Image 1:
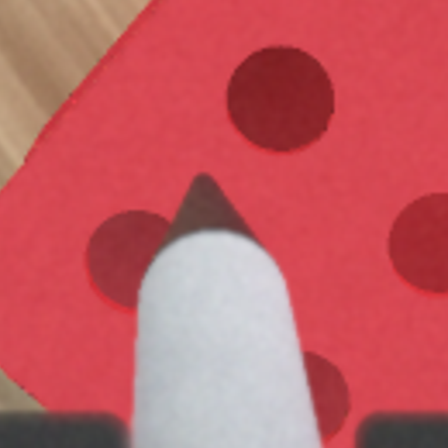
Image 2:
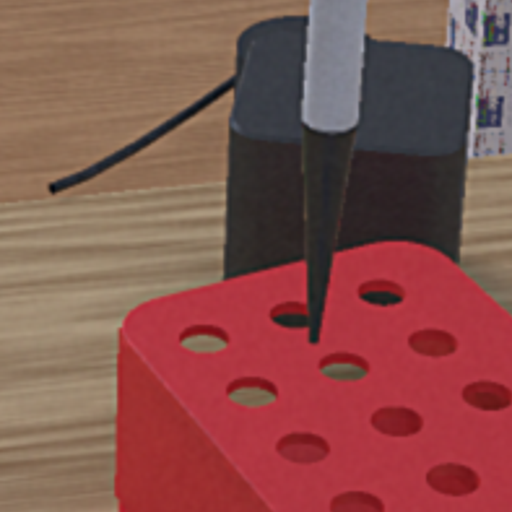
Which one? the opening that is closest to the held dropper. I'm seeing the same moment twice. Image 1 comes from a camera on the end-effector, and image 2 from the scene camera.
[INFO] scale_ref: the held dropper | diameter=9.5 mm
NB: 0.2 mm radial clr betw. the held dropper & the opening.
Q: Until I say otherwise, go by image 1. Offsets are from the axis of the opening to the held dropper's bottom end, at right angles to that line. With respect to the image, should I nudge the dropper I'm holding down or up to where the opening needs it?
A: up

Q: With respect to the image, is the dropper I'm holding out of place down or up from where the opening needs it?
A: down

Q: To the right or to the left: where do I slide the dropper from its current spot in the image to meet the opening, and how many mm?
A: To the right, 5.7 mm

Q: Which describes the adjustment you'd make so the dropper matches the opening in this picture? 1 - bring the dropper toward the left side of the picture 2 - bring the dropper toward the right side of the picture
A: 2

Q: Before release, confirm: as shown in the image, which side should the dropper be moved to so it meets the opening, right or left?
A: Right

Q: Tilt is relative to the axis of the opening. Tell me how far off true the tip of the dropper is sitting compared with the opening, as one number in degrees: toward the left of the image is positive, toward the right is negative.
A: 4°

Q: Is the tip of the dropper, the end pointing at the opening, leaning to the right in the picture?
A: No

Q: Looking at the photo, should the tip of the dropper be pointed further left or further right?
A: It should be pointed further right.
